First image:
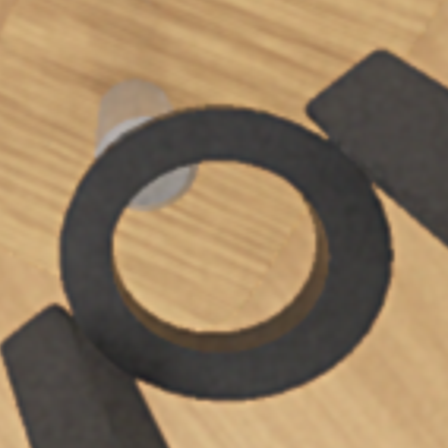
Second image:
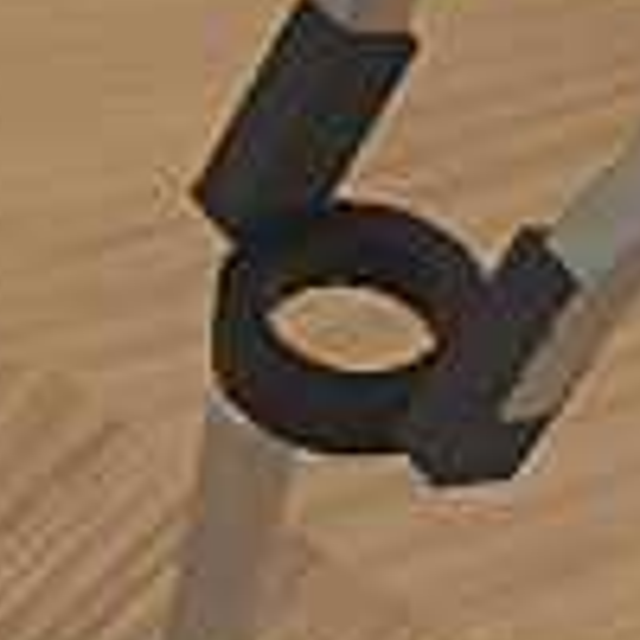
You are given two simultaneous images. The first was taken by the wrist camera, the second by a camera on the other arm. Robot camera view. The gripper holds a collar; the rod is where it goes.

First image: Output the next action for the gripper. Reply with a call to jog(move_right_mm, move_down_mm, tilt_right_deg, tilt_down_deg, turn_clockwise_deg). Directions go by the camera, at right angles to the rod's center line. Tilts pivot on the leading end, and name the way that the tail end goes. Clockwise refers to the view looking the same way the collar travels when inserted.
jog(-7.5, -8.5, 2, 3, 0)
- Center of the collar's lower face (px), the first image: (210, 244)
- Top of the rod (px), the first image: (145, 165)
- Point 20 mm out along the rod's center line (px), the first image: (152, 196)
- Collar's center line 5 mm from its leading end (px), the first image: (213, 251)
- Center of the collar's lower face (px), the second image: (348, 352)
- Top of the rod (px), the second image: (260, 386)
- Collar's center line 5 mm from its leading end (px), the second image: (352, 323)
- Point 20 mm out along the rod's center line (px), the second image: (285, 262)
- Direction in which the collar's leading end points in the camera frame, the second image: [-0.01, 0.71, 0.71]
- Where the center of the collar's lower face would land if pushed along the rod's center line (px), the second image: (346, 358)
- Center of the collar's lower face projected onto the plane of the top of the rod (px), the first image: (209, 242)
